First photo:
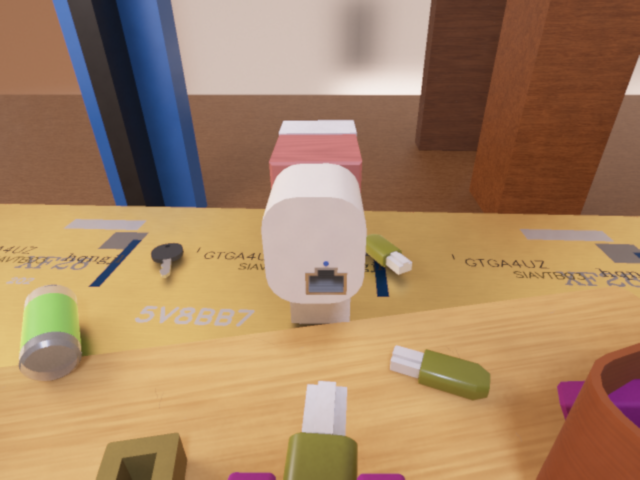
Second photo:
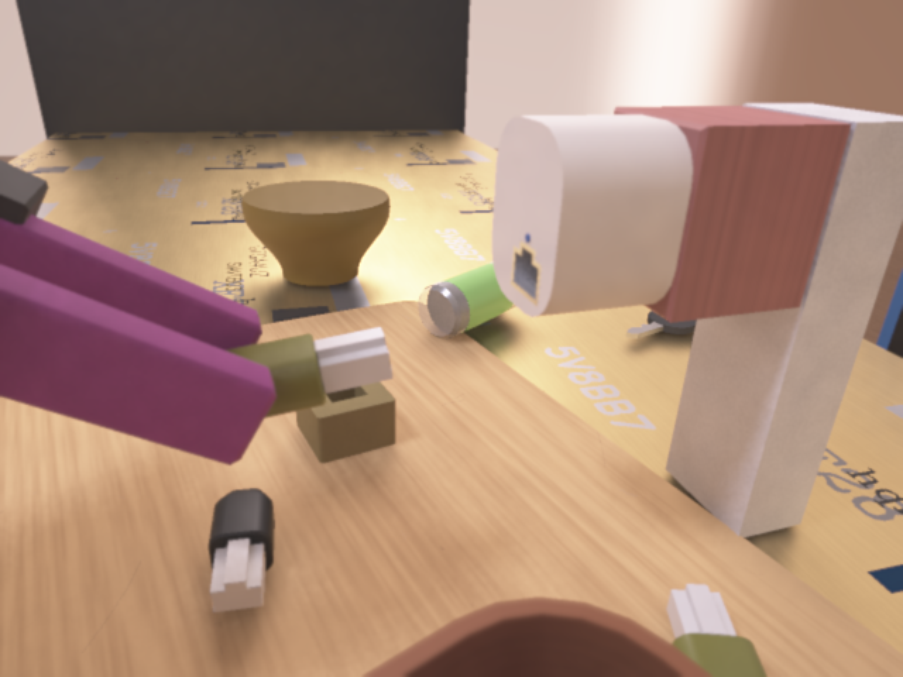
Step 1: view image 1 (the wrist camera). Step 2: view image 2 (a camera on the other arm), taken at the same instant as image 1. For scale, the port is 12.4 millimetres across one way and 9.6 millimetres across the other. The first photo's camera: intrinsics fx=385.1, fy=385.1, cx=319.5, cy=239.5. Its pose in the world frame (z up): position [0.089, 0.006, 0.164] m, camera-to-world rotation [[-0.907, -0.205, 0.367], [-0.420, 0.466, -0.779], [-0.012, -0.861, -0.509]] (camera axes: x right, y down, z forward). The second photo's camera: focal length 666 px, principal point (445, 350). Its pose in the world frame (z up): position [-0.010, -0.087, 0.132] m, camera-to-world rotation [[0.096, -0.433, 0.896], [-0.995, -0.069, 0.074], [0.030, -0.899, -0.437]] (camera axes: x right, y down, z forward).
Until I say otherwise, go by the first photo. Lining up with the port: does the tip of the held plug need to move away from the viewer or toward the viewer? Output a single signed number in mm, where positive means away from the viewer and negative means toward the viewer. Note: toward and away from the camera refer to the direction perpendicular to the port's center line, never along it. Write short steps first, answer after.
The first photo: tip at (327, 391), port at (326, 283)
The second photo: tip at (386, 353), port at (525, 275)
Let g be the gap along the axis, d the offset away from the first photo's camera, and s the offset to the right in the first photo
s ≈ 0.4 mm
In the first photo it looks 31.9 mm out along the axis: 0.6 g + 0.8 d = 31.9
In the second photo it looks 31.6 mm out along the axis: 0.91 g + 0.15 d - 0.39 s = 31.6
Solving: g = 32.3 mm, d = 15.6 mm
So: -15.6
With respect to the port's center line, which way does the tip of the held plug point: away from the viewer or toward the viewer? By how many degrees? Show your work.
If it were straight, the held plug would be seen about 52° from end-on
It's seen about 60° from end-on
Its tail end leans 60 - 52 = 8° away from the viewer, so its tip points toward the viewer
So: 8 degrees toward
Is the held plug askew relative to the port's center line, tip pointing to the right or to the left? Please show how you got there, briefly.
Tip at (327, 391)
20 mm back along its center line: (321, 463)
If it were straight, that would be at (327, 457)
The difference has a component of 5.8 px to the left
At about 3.9 px/mm, that's 5.8 / 3.9 = 1.5 mm
Its tail end leans asin(1.5 / 20) = 4° that way, so its tip points to the right
So: Right
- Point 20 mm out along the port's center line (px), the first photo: (326, 323)
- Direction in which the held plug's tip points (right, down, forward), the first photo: [0.09, -0.62, 0.78]
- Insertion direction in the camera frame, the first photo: [0.01, -0.51, 0.86]
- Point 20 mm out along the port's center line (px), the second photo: (441, 282)
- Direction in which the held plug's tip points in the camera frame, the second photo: [0.96, -0.21, 0.17]
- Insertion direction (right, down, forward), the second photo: [0.95, -0.11, 0.30]
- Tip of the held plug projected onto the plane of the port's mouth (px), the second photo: (520, 337)
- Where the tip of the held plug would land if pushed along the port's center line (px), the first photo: (327, 317)
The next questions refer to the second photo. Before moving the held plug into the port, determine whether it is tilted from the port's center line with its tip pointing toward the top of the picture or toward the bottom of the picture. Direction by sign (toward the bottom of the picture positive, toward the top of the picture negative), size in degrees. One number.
-6
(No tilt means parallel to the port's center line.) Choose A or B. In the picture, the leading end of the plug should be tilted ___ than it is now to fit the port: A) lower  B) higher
A
